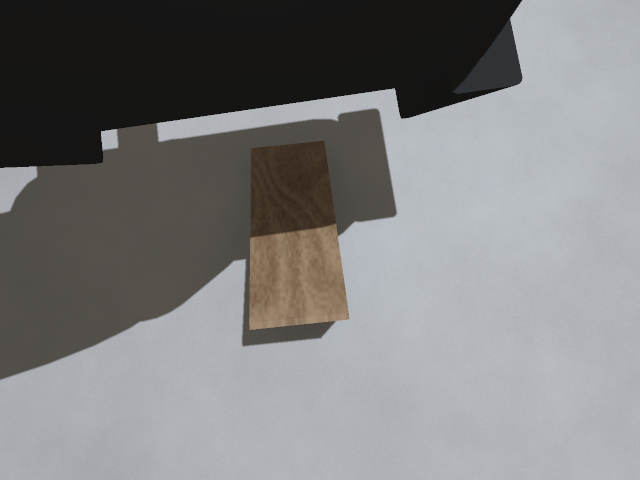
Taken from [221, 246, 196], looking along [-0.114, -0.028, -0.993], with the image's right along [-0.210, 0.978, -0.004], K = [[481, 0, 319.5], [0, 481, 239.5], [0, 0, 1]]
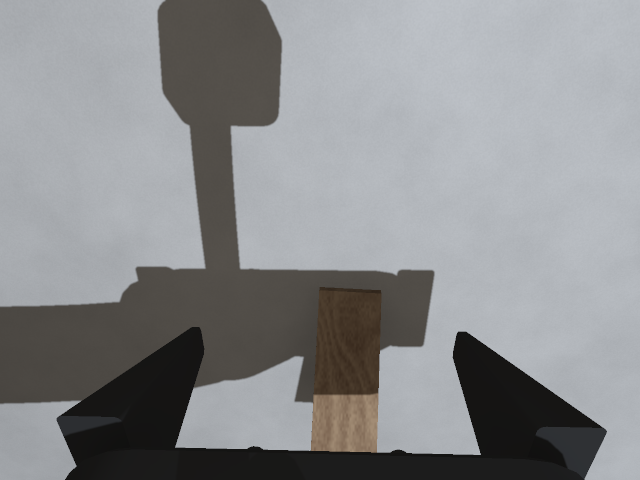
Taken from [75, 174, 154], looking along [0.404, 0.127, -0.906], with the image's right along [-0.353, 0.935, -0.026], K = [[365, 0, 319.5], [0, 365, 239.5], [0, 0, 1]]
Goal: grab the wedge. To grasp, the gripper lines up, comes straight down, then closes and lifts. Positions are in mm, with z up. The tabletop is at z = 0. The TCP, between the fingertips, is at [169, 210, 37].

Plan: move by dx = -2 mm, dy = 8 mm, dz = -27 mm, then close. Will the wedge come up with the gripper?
No

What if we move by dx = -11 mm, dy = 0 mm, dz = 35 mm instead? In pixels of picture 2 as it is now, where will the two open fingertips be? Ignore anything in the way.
[174, 389] and [507, 396]

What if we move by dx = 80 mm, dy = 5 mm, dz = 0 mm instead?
[175, 459] and [381, 464]

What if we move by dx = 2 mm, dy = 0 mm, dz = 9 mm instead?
[193, 359] and [459, 364]
